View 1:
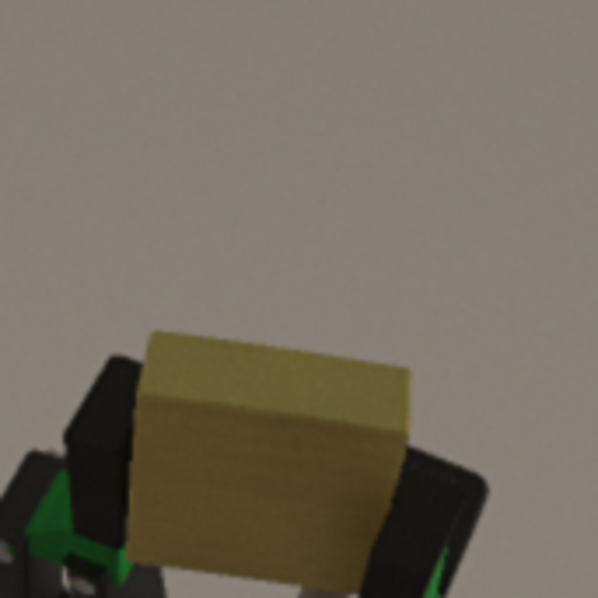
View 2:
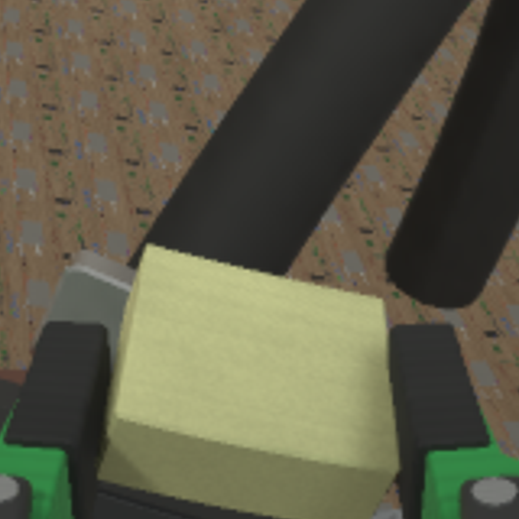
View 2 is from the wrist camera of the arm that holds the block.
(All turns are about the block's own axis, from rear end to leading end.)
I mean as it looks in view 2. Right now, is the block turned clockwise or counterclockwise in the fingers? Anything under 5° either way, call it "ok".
clockwise
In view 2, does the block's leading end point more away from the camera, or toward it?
away
